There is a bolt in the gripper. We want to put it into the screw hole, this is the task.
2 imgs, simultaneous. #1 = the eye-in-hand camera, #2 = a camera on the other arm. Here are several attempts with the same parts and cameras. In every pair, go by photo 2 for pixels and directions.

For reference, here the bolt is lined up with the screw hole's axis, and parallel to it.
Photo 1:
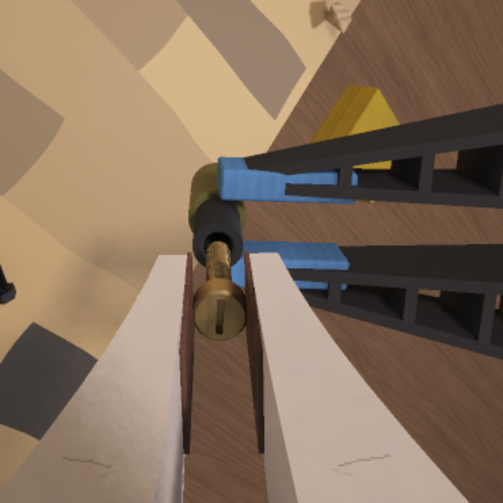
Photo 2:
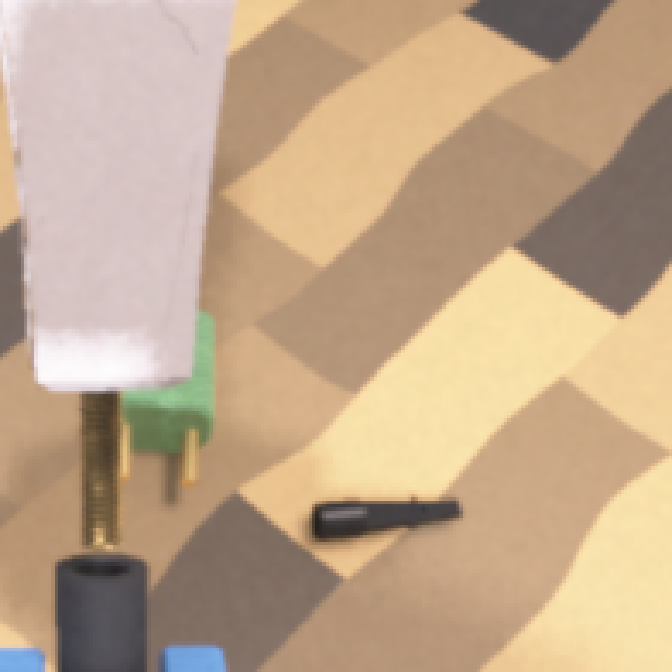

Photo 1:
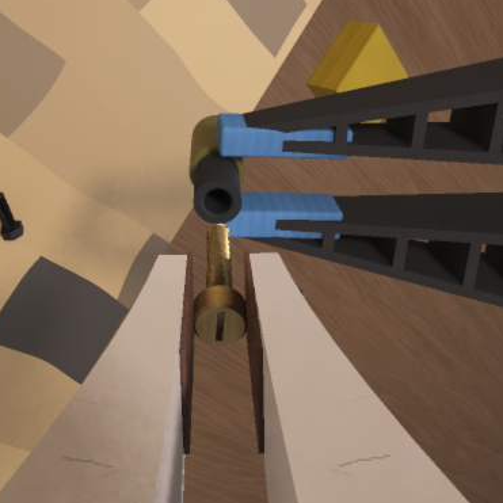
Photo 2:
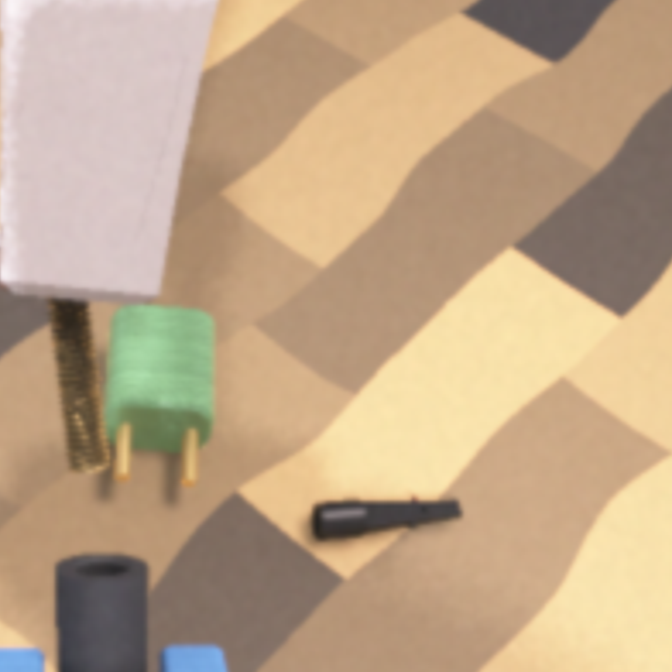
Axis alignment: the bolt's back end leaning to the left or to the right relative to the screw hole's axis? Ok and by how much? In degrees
7° left
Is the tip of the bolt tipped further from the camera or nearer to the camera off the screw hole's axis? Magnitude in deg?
0°
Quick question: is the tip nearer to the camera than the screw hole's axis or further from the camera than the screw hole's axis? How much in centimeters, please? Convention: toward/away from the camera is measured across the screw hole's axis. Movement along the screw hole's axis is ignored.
0.01 cm nearer

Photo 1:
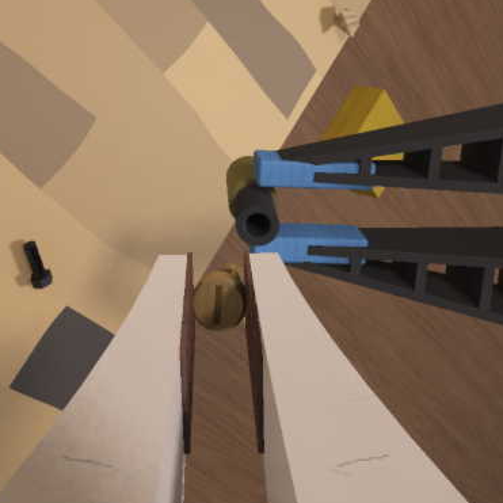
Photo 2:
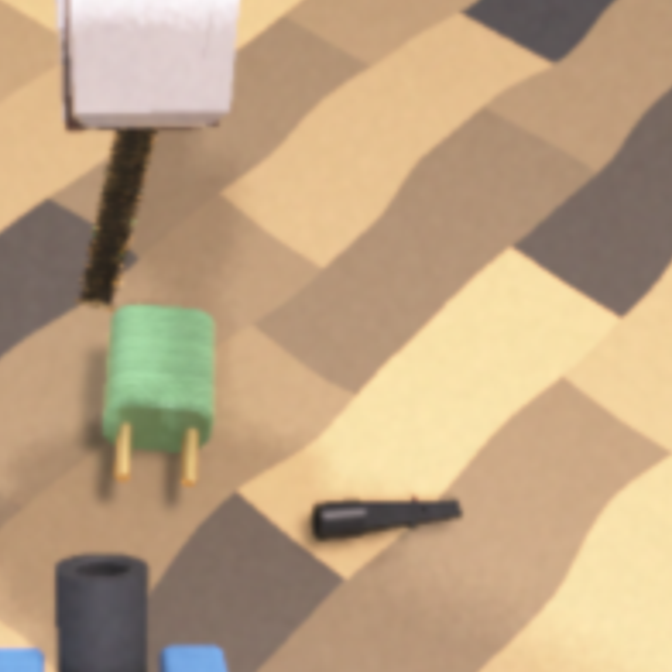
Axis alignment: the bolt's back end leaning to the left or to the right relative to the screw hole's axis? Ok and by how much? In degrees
14° right
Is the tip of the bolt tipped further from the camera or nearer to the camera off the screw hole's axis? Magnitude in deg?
8° nearer
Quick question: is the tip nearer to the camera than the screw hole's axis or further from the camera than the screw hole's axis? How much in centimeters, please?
0.74 cm further

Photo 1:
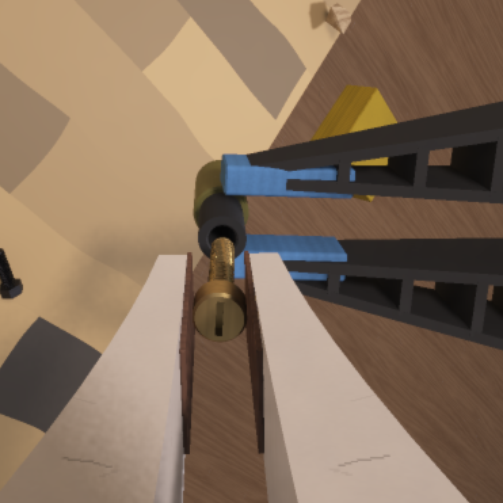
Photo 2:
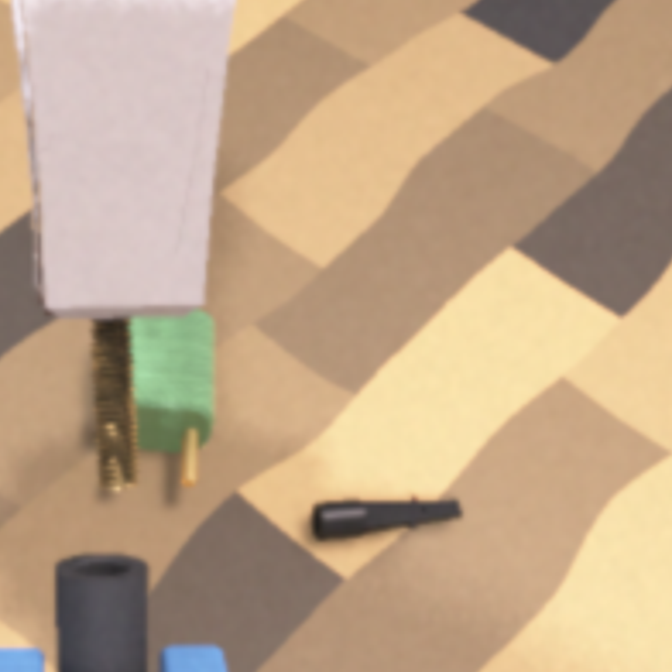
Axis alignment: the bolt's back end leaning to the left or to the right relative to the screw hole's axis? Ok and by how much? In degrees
3° left
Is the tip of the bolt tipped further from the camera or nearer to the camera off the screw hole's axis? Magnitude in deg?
2° nearer
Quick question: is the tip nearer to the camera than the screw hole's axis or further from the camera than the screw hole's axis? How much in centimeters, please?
0.02 cm further

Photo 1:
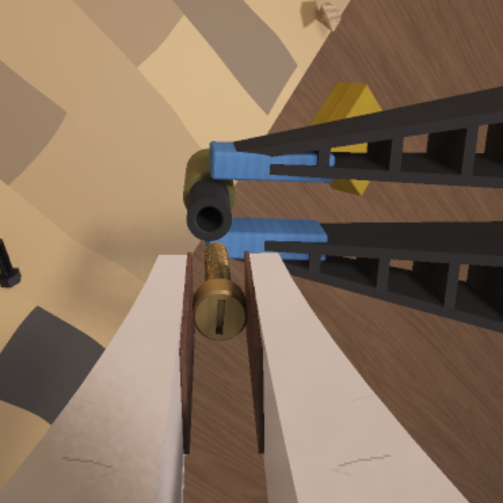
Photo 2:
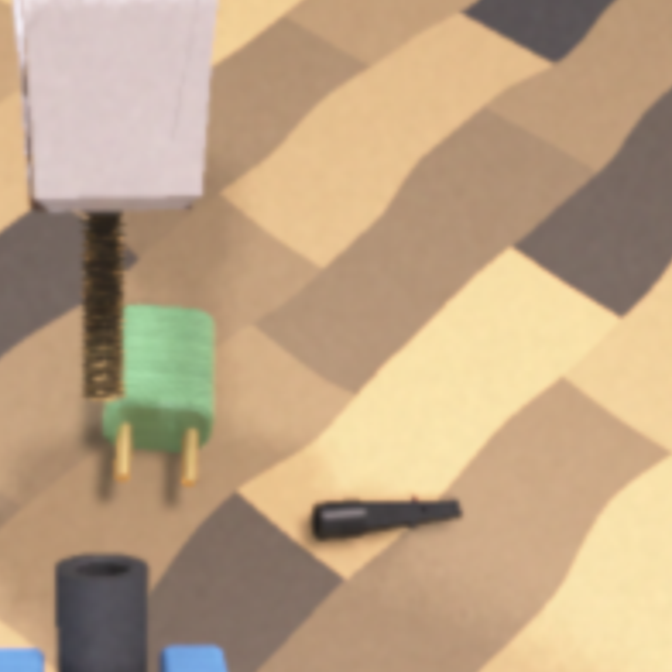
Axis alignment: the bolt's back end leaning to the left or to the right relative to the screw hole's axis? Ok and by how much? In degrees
0°
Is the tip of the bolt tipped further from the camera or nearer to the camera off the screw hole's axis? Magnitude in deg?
1° further
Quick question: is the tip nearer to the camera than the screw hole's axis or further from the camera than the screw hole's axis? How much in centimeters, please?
0.15 cm nearer

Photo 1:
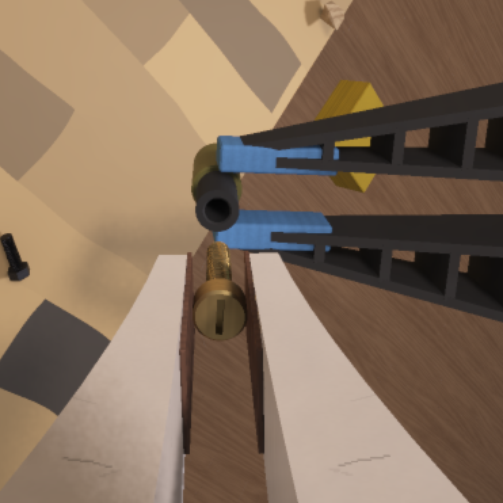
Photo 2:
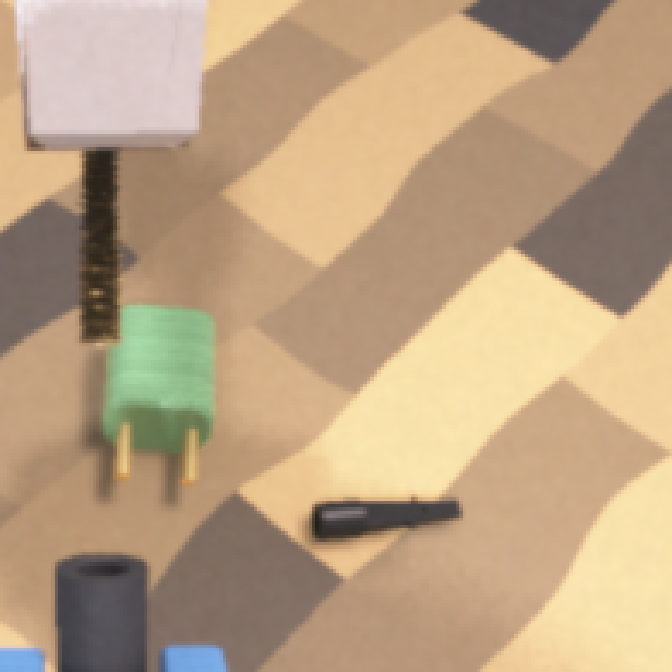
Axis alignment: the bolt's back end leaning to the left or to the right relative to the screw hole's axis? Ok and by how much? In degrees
0°
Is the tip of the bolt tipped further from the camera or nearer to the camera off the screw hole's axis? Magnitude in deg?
0°
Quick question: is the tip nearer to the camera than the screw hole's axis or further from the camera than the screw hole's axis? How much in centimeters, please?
0.01 cm further
